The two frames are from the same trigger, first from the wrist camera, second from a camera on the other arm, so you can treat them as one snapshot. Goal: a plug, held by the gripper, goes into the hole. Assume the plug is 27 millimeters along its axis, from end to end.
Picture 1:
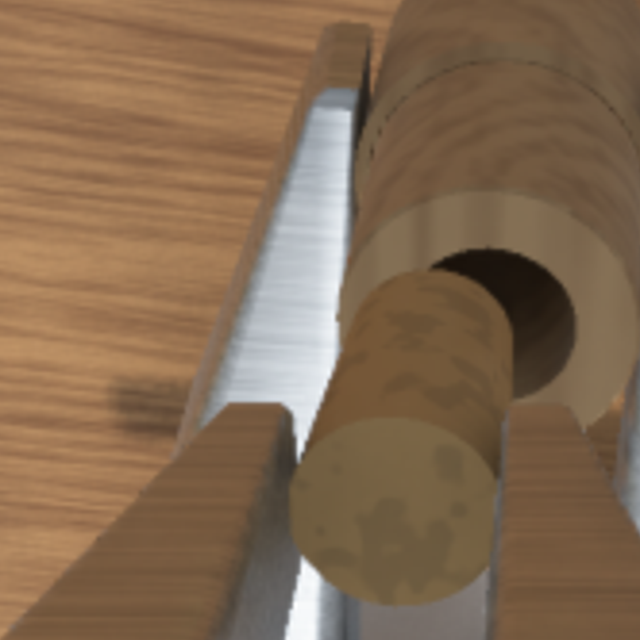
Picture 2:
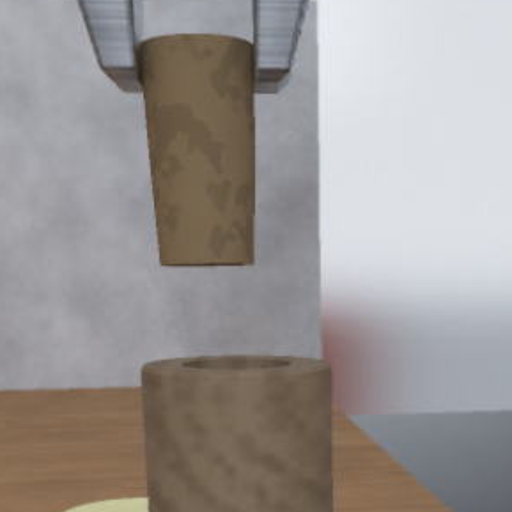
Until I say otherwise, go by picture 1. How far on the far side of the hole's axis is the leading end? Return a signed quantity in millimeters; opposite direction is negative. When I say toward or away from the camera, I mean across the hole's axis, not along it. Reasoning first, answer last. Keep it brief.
Picture 1: leading end at (432, 343), hole at (489, 327)
Picture 2: leading end at (207, 264), hole at (236, 363)
Let g be the gap along the axis, d the offset away from picture 1's camera, and s the offset to the right in picture 1
s ≈ -4.4 mm
In picture 1 it looks 1.8 mm out along the axis: 0.46 g + 0.89 d + 0.02 s = 1.8
In picture 2 it looks 13.2 mm out along the axis: 1.0 g - 0.09 d - 0.02 s = 13.2
Solving: g = 12.7 mm, d = -4.4 mm
Final answer: -4.4
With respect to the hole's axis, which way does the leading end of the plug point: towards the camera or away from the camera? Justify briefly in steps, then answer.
If it were straight, the plug would be seen about 28° from end-on
It's seen about 26° from end-on
Its rear end leans 28 - 26 = 2° towards the camera, so its leading end points away from the camera
Final answer: away
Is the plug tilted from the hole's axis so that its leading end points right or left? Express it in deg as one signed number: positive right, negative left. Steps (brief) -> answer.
Leading end at (432, 343)
20 mm back along its center line: (406, 462)
If it were straight, that would be at (410, 473)
The difference has a component of 5.4 px left
At about 14.22 px/mm, that's 5.4 / 14.22 = 0.4 mm
Its rear end leans asin(0.4 / 20) = 1° that way, so its leading end points right
Final answer: 1
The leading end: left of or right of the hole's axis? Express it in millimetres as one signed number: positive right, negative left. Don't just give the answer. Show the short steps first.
Leading end at (432, 343), hole at (489, 327)
Gap along the axis ≈ 12.8 mm
Pushed straight in, it lands at (443, 272)
Its miss has a component of 52.6 px left
Scale that way ≈ 12.09 px/mm
Offset = 52.6 / 12.09 = 4.4 mm
Final answer: -4.4
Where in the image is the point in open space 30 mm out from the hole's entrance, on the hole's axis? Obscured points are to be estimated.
(466, 513)
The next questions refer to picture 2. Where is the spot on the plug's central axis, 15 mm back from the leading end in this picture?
(201, 147)
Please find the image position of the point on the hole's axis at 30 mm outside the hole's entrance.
(229, 125)
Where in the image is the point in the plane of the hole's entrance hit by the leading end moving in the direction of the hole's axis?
(211, 360)
